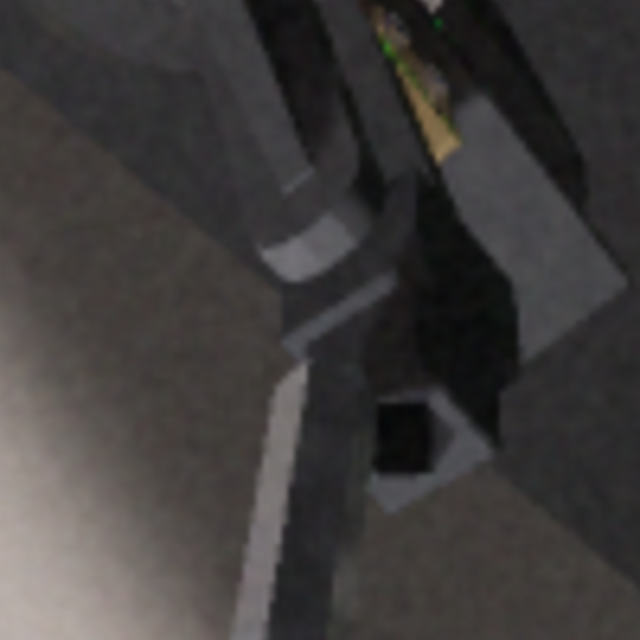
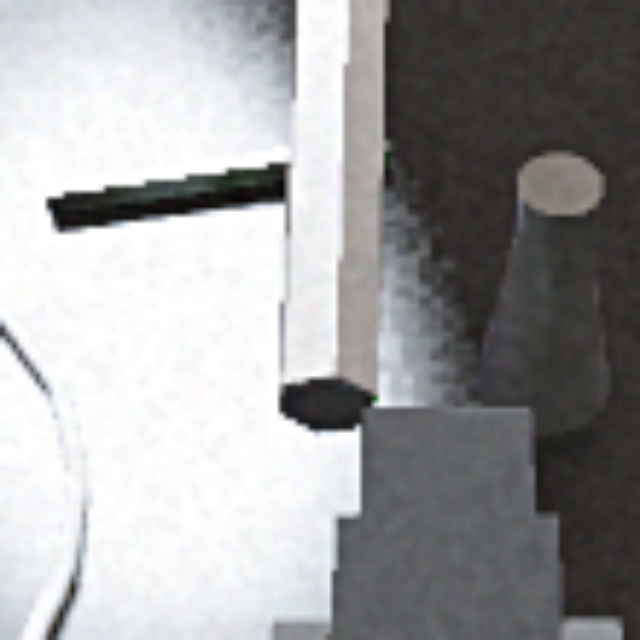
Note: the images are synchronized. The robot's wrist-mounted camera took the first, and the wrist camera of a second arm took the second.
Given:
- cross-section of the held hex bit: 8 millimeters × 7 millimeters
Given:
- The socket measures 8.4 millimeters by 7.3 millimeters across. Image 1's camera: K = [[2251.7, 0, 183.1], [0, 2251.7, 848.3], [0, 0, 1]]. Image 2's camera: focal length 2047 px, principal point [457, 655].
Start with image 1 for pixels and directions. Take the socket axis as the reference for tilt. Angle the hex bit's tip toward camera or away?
away
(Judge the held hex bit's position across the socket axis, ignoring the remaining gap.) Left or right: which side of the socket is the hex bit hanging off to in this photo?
left
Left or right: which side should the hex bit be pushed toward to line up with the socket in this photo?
right
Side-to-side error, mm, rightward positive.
-5.7 mm
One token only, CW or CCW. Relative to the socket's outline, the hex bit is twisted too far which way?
CW
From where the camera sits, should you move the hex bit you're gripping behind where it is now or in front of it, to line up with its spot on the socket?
Behind
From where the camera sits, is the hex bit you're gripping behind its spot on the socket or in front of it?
In front
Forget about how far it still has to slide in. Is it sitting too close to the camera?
Yes
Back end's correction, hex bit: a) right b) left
a
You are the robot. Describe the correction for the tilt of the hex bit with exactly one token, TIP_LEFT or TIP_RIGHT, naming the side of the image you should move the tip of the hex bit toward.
TIP_LEFT
